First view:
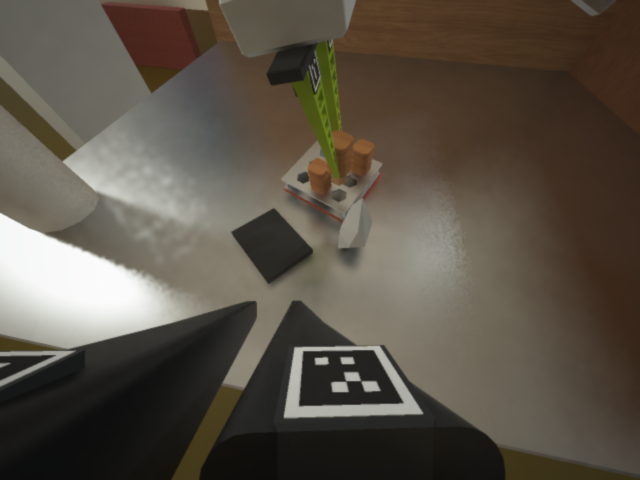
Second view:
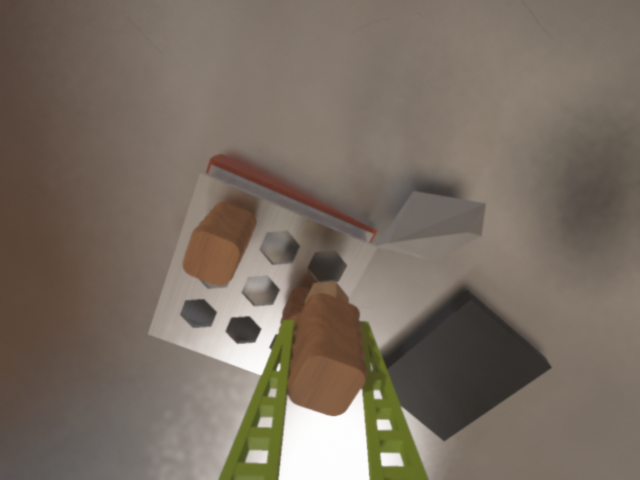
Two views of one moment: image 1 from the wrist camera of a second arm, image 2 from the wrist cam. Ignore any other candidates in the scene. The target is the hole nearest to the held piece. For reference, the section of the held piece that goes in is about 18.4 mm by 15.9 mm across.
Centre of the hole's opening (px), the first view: (339,195)
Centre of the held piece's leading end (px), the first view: (339,179)
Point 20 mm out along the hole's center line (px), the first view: (339,184)
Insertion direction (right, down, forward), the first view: [0.08, 0.43, 0.90]
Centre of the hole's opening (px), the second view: (326,267)
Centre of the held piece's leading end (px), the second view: (326,297)
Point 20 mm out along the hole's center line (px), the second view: (326,288)
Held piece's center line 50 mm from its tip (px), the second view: (326,384)
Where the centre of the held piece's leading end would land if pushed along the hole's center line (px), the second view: (327,267)
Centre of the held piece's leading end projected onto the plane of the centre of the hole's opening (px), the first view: (339,195)
